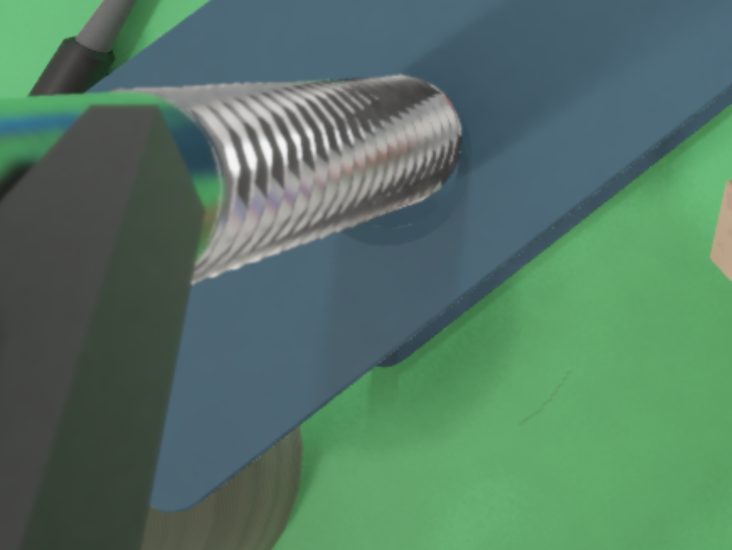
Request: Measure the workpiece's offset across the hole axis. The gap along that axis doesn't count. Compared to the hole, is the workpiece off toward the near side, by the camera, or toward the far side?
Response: Toward the near side, 3.2 mm.

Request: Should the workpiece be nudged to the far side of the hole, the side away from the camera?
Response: Yes

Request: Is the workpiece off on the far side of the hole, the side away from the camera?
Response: No

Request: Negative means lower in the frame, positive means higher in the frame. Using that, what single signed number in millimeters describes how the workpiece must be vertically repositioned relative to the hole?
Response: -2.2 mm

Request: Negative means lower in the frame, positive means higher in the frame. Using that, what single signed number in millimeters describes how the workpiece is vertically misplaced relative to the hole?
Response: +2.2 mm

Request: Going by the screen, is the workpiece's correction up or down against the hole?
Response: The correction is down on the screen.
